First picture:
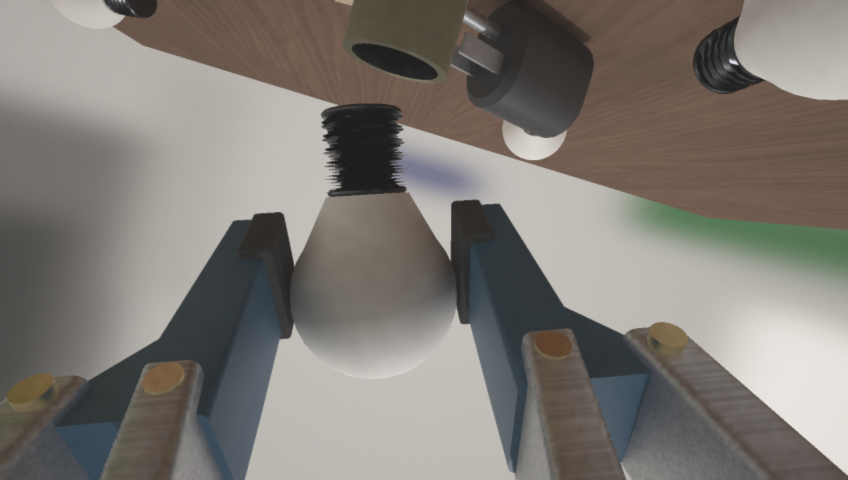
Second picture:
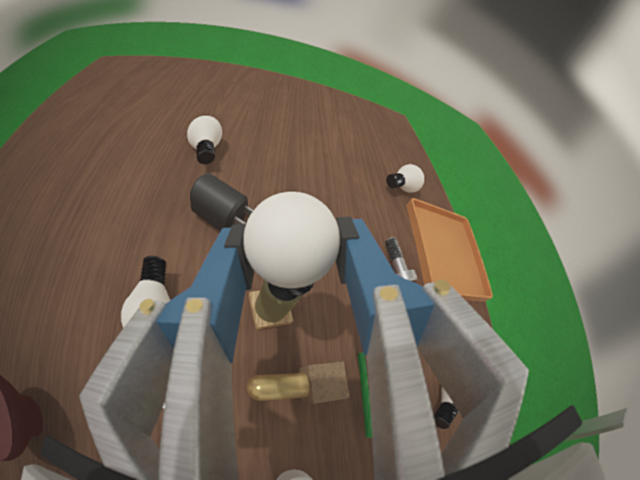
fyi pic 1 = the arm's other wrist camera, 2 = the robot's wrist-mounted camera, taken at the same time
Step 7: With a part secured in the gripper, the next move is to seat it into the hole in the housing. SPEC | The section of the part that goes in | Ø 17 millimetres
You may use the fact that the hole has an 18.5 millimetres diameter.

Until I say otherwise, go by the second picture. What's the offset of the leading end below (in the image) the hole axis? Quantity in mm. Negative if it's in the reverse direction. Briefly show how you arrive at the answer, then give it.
Leading end at (298, 280), hole at (284, 284)
Gap along the axis ≈ 11.6 mm
Pushed straight in, it lands at (292, 288)
Its miss has a component of 3.1 px toward the bottom of the picture
Scale that way ≈ 1.72 px/mm
Offset = 3.1 / 1.72 = 1.8 mm
So: 1.8
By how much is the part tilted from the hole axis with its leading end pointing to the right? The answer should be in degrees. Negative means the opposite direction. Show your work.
Leading end at (298, 280)
50 mm back along its center line: (288, 220)
If it were straight, that would be at (339, 221)
The difference has a component of 48.6 px to the left
At about 2.95 px/mm, that's 48.6 / 2.95 = 16.5 mm
Its tail end leans asin(16.5 / 50) = 19° that way, so its leading end points to the right
So: 19
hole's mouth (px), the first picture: (395, 62)
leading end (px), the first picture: (361, 110)
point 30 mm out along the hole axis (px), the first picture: (357, 203)
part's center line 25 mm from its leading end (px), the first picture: (370, 233)
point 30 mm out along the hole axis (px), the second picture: (300, 258)
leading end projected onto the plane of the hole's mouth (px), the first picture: (376, 54)
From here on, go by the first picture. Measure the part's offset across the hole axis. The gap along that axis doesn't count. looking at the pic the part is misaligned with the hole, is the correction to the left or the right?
to the right
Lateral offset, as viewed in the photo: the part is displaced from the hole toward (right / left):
Left
